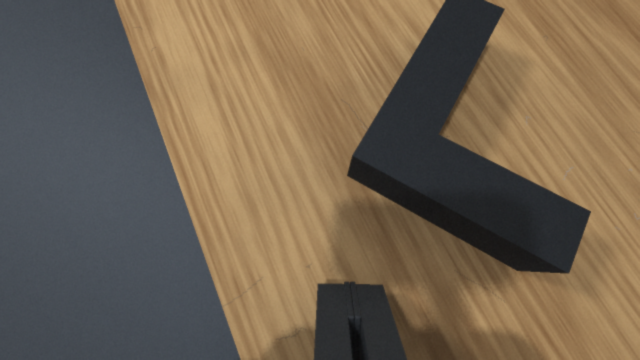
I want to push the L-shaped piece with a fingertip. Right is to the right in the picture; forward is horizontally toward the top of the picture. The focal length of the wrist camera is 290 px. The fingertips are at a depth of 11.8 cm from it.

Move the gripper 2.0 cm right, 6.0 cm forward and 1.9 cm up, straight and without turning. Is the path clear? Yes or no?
No
